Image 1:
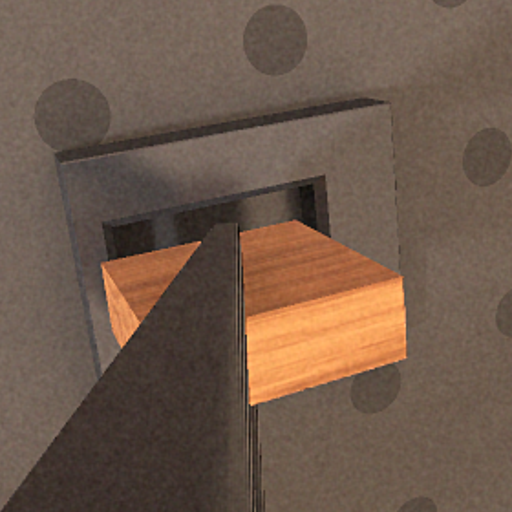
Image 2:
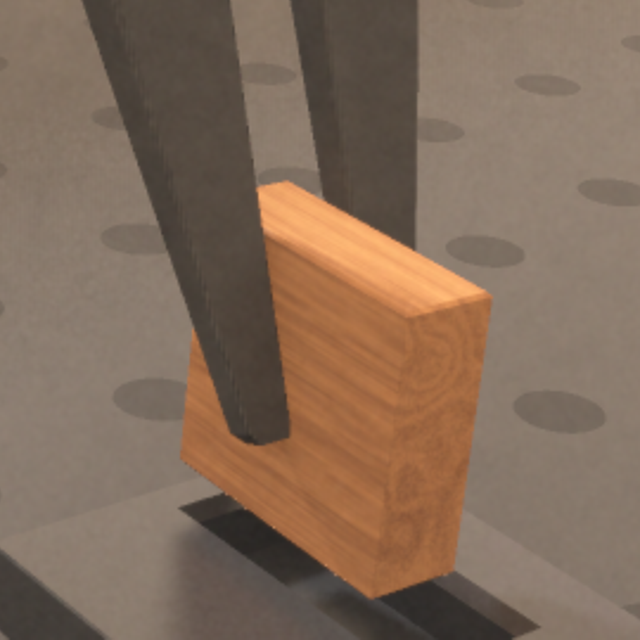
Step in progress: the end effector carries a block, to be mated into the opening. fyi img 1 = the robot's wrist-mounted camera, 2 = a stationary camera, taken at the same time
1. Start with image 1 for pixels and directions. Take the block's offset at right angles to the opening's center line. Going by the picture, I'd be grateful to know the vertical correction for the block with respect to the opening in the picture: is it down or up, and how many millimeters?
Up, 3.2 mm

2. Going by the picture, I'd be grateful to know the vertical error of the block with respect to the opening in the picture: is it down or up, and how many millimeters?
Down, 3.2 mm

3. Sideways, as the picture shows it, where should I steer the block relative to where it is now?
Further right

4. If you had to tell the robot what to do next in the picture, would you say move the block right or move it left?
I'd say move it right.
